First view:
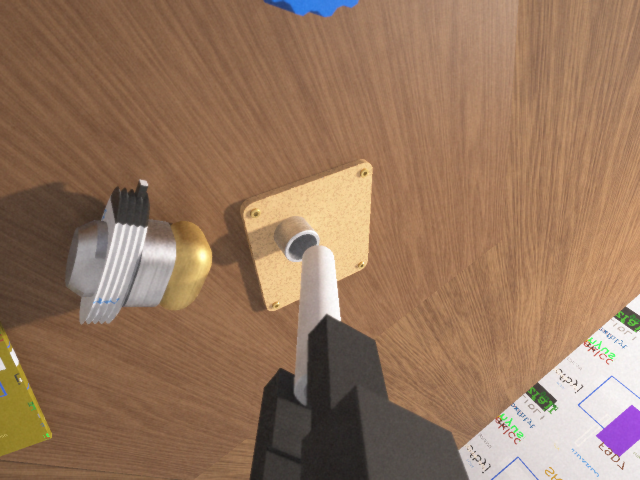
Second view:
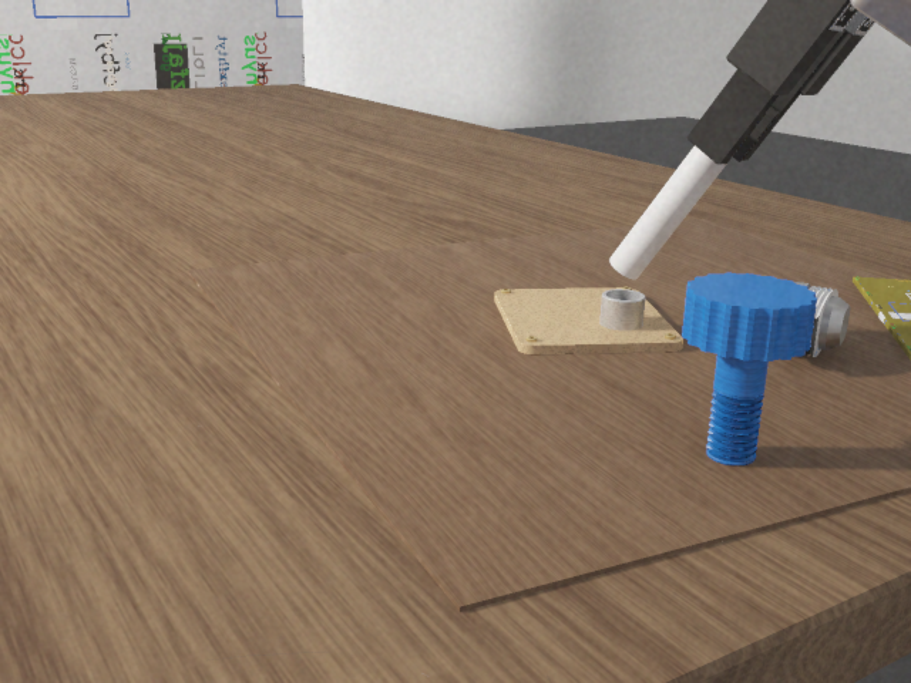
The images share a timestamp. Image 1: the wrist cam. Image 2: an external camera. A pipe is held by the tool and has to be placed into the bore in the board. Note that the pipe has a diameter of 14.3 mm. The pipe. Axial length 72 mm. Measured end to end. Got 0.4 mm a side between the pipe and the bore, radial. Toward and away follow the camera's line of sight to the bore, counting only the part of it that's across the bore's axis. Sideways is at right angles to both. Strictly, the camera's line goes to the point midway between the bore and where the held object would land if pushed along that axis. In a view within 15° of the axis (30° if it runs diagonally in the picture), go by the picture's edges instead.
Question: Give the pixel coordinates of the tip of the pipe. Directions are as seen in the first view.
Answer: (318, 259)

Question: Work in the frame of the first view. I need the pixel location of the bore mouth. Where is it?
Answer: (302, 247)

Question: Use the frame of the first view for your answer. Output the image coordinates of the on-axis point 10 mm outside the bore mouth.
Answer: (312, 260)

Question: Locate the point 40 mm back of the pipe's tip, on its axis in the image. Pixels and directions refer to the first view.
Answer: (319, 315)

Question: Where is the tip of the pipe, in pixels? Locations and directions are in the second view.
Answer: (623, 268)

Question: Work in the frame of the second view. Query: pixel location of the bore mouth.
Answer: (623, 295)

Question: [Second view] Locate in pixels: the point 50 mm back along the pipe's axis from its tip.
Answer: (695, 174)

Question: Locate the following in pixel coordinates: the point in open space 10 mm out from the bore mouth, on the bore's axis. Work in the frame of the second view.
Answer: (625, 272)

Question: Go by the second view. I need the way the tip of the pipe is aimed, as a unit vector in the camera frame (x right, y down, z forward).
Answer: [-0.48, 0.71, 0.52]

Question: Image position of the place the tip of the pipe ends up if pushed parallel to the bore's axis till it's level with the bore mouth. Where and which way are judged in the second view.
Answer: (621, 296)

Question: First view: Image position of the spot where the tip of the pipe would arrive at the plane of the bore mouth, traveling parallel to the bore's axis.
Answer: (305, 243)

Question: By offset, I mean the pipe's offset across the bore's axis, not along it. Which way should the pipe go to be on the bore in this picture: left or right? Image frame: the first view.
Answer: left

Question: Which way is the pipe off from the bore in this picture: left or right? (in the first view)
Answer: right

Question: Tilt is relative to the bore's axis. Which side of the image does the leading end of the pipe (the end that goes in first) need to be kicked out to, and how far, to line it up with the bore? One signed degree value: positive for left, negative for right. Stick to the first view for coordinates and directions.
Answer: 17°

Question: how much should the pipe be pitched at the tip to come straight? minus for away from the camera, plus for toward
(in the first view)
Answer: +27°

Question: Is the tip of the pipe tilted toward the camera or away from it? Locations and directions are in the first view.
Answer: away

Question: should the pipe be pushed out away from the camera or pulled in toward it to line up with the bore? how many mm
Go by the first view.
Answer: pushed out away from the camera, 1.2 mm

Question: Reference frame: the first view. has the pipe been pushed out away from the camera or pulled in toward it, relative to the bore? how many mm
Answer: pulled in toward the camera, 1.2 mm
